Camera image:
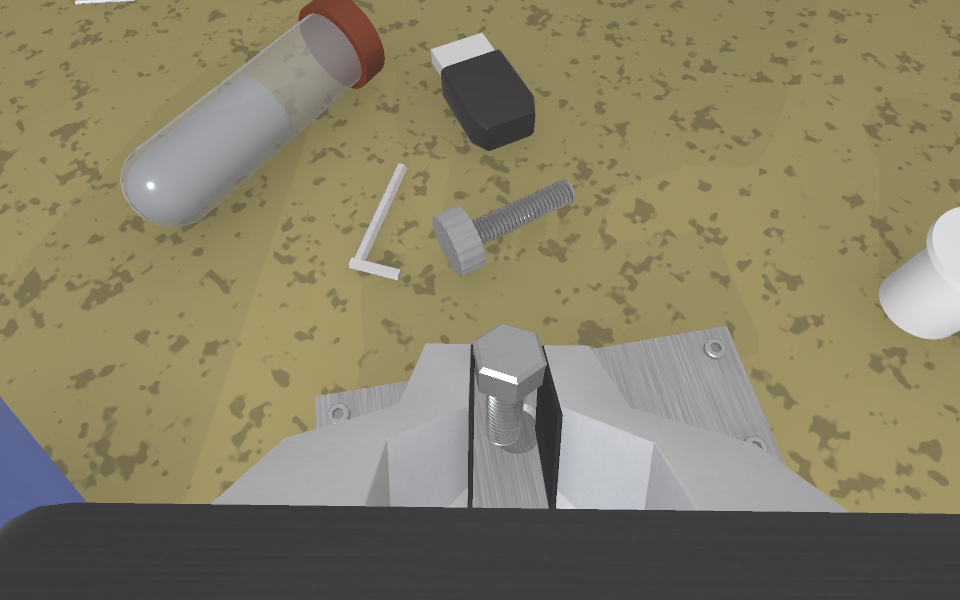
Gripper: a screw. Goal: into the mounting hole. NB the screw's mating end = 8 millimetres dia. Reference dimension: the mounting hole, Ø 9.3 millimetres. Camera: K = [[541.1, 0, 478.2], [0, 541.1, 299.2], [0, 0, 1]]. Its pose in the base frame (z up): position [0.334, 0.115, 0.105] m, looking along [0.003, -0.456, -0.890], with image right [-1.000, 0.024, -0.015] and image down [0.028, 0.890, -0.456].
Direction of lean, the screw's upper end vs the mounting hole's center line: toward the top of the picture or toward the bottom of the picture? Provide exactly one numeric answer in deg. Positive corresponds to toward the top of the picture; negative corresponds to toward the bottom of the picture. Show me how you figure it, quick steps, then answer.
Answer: Bottom at (502, 430)
20 mm back along its center line: (506, 379)
If it were straight, that would be at (504, 405)
The difference has a component of 27.5 px toward the top of the picture
At about 5.02 px/mm, that's 27.5 / 5.02 = 5.5 mm
Its upper end leans asin(5.5 / 20) = 16° that way, so its bottom points toward the bottom of the picture
=> 16
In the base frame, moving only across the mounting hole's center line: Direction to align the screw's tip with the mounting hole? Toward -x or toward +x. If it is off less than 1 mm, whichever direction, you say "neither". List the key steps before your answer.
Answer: Move to the right ≈ 3.4 mm, along [-1.00, 0.02, 0.00]
Move toward the bottom of the picture ≈ -1.4 mm, along [0.02, 1.00, 0.00]
x: 3.4 × -1.0 + -1.4 × 0.02 = -3.4 mm
=> -x
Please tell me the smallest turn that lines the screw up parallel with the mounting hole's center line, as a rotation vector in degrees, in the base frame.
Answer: [-16, 2, 0]
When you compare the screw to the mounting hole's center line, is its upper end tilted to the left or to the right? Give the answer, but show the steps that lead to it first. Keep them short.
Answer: Bottom at (502, 430)
20 mm back along its center line: (506, 379)
If it were straight, that would be at (504, 405)
The difference has a component of 2.9 px to the right
At about 5.19 px/mm, that's 2.9 / 5.19 = 0.6 mm
Its upper end leans asin(0.6 / 20) = 2° that way, so its bottom points to the left
=> Right
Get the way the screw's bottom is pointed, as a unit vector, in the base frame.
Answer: [0.03, 0.27, -0.96]
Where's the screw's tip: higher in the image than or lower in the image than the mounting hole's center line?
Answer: Lower
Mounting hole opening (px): (516, 427)
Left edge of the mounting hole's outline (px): (496, 427)
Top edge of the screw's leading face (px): (501, 415)
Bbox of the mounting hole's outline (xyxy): [496, 407, 537, 448]
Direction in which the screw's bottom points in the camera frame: [-0.01, 0.68, 0.73]
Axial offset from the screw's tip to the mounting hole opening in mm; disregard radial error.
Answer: Can't tell exactly from nearly end-on: roughly 0 to 8 mm. A side view would settle it.
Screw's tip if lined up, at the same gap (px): (517, 424)
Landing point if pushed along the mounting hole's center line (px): (502, 433)
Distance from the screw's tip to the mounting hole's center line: 3.7 mm
